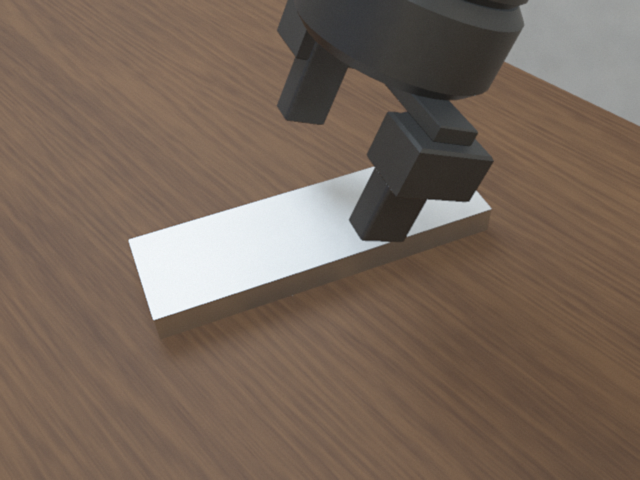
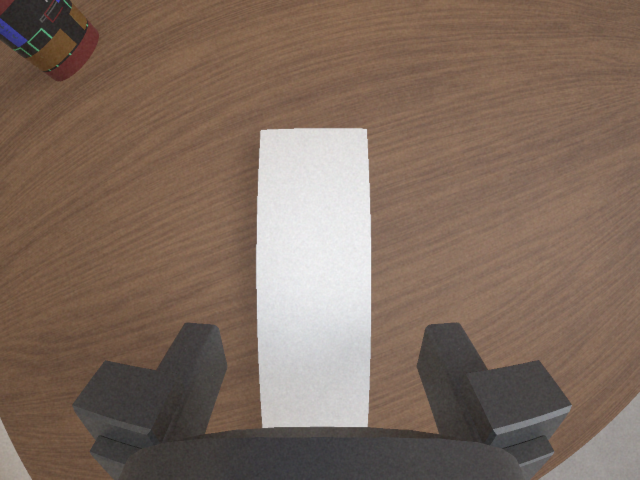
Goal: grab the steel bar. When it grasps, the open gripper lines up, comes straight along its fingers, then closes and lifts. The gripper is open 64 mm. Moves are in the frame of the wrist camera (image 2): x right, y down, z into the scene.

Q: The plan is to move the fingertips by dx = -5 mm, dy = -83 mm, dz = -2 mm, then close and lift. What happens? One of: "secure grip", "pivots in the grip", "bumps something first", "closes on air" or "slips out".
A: closes on air

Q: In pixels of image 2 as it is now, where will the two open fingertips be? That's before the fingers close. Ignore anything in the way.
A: (210, 97) and (403, 93)

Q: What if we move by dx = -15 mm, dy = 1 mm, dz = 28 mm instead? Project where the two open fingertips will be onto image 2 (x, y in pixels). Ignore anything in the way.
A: (211, 324) and (364, 328)

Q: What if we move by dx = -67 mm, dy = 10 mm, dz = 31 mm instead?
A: (118, 331) and (239, 344)

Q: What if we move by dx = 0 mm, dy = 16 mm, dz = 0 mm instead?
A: (227, 389) and (416, 389)
